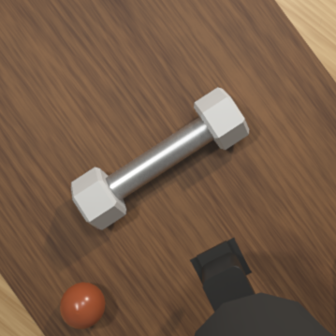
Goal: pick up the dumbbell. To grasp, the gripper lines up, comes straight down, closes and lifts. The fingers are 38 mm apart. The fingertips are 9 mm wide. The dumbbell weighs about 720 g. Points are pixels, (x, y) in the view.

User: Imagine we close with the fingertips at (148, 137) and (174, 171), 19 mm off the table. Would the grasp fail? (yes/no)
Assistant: no
